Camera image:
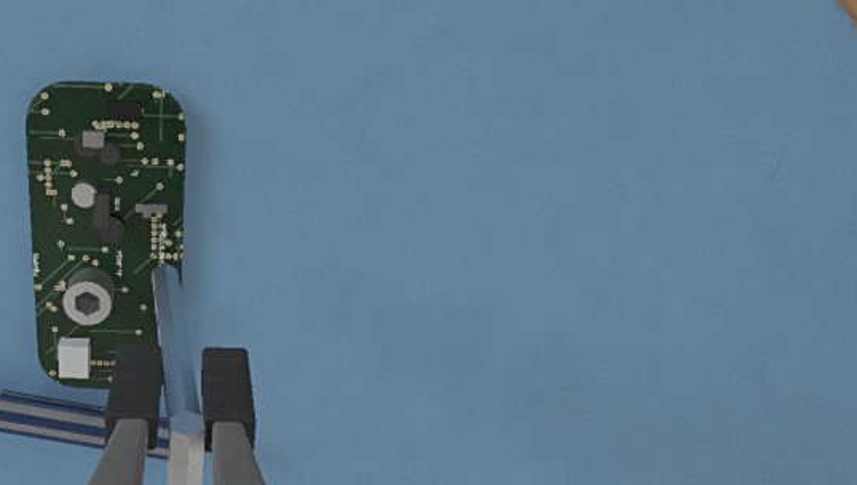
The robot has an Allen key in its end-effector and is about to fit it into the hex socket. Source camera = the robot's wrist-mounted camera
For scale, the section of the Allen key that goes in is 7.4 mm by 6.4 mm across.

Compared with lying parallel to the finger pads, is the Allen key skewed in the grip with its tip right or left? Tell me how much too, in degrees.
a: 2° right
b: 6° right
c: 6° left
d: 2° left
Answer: c
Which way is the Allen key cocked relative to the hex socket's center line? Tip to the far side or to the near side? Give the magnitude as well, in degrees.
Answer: Near side, 4°
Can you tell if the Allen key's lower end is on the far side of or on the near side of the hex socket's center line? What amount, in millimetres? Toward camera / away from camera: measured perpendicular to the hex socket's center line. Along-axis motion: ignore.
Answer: Near side, 18 mm
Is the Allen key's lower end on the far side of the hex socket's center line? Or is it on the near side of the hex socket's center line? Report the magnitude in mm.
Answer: Near side, 18 mm
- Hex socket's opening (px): [87, 303]
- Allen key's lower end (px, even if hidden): [164, 274]
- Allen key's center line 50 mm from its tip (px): [180, 394]
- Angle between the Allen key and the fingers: 8°
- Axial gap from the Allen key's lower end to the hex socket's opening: 10 mm
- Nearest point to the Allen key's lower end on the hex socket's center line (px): [82, 320]
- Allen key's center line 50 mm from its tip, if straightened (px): [155, 375]
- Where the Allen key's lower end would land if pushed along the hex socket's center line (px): [166, 259]
